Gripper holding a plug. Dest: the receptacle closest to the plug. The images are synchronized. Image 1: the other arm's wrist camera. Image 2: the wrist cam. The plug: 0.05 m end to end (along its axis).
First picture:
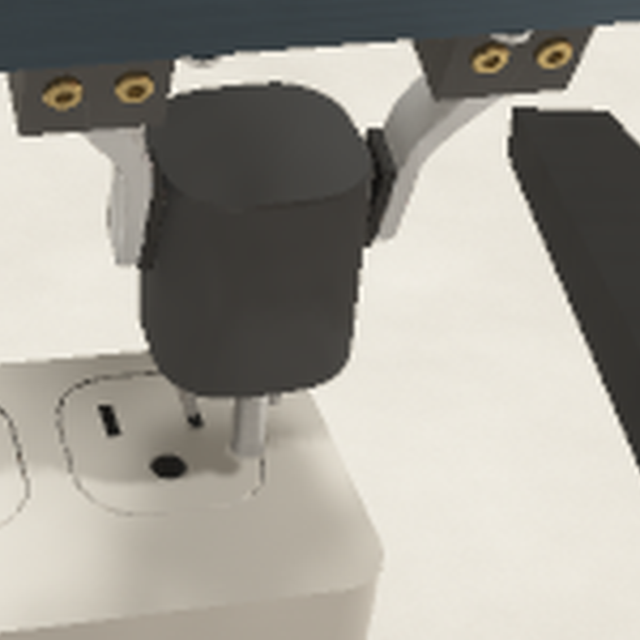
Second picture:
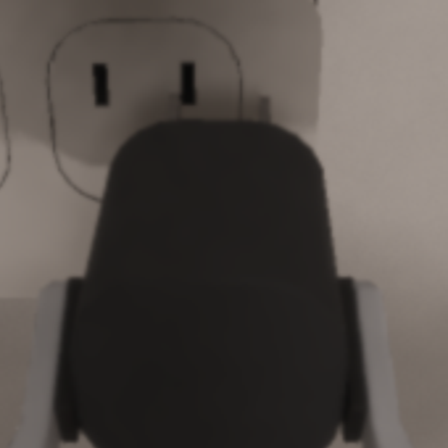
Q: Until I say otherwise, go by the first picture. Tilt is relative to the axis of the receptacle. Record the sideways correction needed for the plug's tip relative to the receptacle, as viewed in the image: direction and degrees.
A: Left, 3°
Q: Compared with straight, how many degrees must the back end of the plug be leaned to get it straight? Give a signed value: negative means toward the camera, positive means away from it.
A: +3°
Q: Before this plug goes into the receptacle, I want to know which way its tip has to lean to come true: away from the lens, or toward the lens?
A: Toward the lens
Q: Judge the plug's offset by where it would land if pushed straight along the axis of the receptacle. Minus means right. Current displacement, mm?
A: -10.9 mm
